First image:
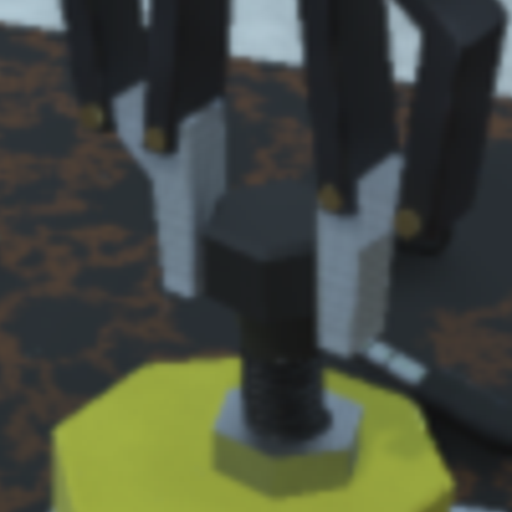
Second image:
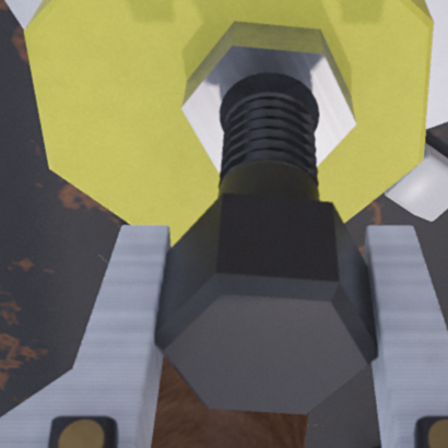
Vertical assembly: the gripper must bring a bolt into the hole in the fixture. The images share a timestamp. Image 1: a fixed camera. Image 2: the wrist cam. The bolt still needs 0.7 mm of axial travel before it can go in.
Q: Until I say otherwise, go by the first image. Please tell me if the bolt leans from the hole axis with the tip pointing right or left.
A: Right

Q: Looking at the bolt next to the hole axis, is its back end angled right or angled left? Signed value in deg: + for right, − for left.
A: -2.6

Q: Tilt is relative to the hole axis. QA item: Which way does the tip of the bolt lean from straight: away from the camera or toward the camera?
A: The tip leans 3.5° away from the camera.

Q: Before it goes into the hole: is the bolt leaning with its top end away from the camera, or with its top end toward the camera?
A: toward

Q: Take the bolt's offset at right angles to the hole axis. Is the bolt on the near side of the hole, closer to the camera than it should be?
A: Yes

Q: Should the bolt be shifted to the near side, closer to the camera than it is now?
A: No

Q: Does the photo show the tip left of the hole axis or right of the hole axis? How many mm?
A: Left, 0.8 mm

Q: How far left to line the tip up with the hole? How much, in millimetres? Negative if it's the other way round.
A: -0.8
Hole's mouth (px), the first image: (288, 417)
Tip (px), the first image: (283, 418)
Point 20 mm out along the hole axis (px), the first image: (291, 326)
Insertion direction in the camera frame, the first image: [0.03, 0.90, 0.44]
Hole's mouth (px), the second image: (269, 116)
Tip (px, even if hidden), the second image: (269, 126)
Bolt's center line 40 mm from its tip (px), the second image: (267, 321)
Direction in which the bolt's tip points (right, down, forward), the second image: [-0.01, -0.52, 0.85]
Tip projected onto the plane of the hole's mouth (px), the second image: (269, 123)
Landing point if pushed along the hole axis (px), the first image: (283, 421)
